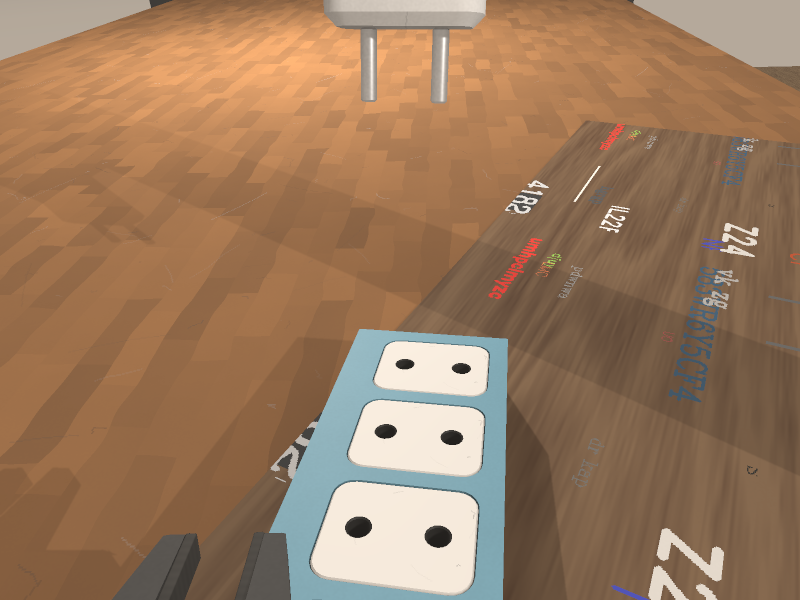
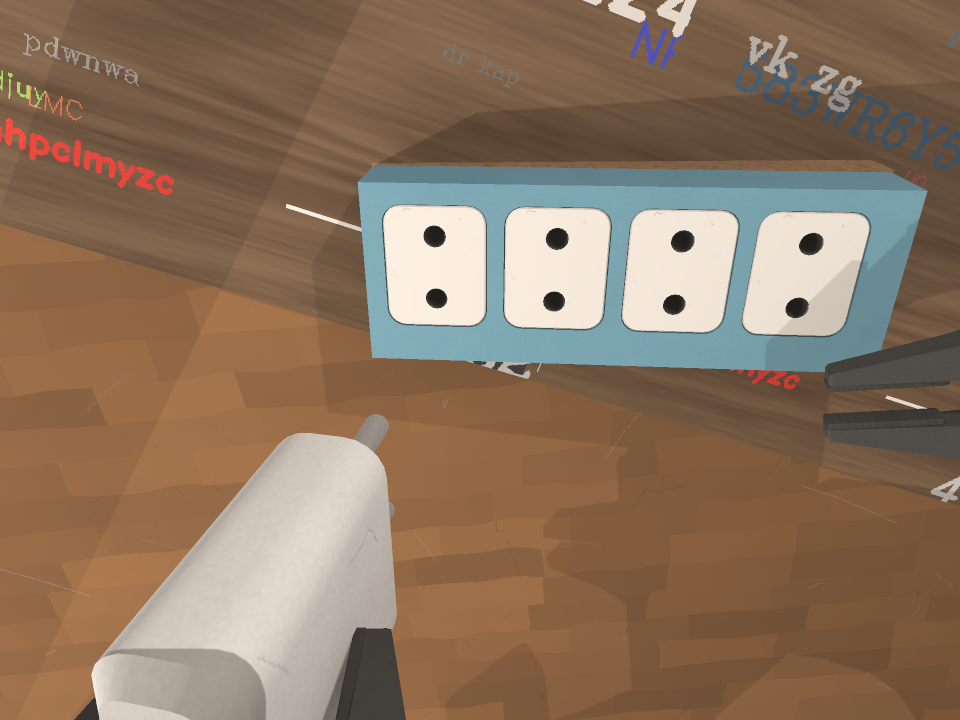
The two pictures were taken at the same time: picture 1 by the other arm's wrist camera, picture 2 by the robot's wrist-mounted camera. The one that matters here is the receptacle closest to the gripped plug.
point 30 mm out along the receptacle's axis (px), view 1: (433, 286)
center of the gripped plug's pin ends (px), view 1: (403, 102)
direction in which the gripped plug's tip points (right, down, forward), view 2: [0.21, -0.44, 0.87]
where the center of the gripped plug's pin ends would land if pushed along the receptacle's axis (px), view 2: (438, 294)
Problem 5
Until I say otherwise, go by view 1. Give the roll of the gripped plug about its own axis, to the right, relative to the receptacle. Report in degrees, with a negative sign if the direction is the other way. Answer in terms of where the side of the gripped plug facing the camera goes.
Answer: 0.0
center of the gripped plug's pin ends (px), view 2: (381, 465)
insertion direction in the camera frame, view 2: [0.07, -0.46, 0.88]
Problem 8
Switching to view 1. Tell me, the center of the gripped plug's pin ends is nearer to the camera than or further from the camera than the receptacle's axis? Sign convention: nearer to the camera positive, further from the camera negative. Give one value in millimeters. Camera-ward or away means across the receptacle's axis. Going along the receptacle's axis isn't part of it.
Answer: -0.6
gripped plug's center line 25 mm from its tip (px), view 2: (329, 556)
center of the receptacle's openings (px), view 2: (435, 268)
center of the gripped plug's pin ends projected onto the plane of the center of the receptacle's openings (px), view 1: (408, 365)
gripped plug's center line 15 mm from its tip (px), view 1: (404, 41)
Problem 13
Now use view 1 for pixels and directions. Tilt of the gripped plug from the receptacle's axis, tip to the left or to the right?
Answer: left
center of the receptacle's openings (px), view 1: (432, 366)
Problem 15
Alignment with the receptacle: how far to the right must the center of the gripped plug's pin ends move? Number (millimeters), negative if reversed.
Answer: 8.3
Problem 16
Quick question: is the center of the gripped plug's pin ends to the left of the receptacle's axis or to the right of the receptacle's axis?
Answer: left
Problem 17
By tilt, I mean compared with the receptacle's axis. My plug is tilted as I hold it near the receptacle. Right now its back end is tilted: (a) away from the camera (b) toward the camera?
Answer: a
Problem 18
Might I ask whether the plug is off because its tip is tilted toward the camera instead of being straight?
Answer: Yes
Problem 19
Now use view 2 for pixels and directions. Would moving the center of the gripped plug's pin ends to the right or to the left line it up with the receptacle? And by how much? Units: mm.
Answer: 3.4 mm left
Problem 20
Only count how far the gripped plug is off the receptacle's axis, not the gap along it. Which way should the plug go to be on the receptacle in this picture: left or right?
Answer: left
